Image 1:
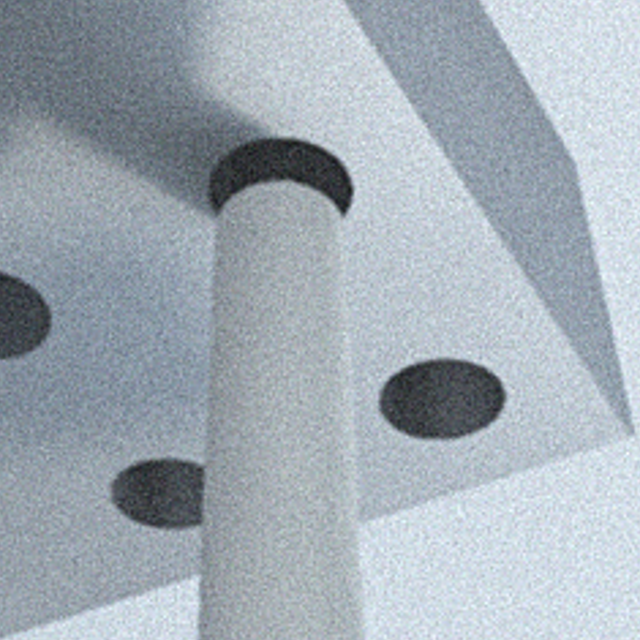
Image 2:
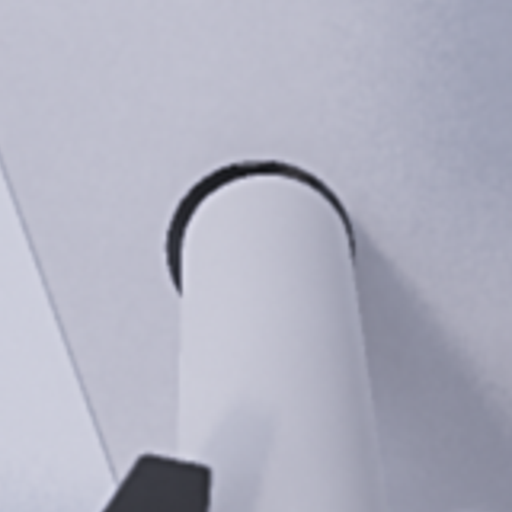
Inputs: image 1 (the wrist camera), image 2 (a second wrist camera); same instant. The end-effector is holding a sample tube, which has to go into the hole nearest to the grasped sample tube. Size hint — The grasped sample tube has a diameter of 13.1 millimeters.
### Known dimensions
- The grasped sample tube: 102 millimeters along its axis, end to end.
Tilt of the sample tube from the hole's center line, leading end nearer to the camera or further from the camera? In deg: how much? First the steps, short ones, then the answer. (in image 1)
If it were straight, the sample tube would be seen about 44° from end-on
It's seen about 44° from end-on
Its rear end leans 44 - 44 = 0°
Answer: 0°

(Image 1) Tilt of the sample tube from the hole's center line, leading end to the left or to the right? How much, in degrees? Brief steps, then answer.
Leading end at (279, 223)
30 mm back along its center line: (280, 464)
If it were straight, that would be at (276, 464)
The difference has a component of 4.2 px to the right
At about 11.57 px/mm, that's 4.2 / 11.57 = 0.4 mm
Its rear end leans asin(0.4 / 30) = 1° that way, so its leading end points to the left
Answer: 1° left

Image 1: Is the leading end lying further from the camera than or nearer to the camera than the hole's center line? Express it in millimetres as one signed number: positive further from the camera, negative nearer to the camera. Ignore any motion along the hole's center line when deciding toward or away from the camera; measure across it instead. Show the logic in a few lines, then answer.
Image 1: leading end at (279, 223), hole at (280, 192)
Image 2: leading end at (266, 251), hole at (260, 249)
Let g be the gap along the axis, d the offset away from image 1's camera, and s the offset to the right in image 1
s ≈ -0.1 mm
In image 1 it looks 3.1 mm out along the axis: 0.68 g + 0.74 d = 3.1
In image 2 it looks 0.2 mm out along the axis: 0.34 g - 0.89 d - 0.29 s = 0.2
Solving: g = 3.4 mm, d = 1.1 mm
Answer: +1.1

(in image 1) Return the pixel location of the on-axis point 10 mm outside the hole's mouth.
(279, 261)

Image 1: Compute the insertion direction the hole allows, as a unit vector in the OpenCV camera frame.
[0.01, -0.65, 0.76]

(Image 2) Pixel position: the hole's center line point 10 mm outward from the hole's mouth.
(264, 293)

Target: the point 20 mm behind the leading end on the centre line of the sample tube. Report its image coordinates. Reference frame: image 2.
(271, 343)

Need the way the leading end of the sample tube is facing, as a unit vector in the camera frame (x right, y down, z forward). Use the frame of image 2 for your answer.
[-0.11, -0.39, 0.92]

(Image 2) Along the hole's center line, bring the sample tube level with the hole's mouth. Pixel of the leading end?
(264, 236)

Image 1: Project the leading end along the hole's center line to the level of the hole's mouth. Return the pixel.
(279, 200)
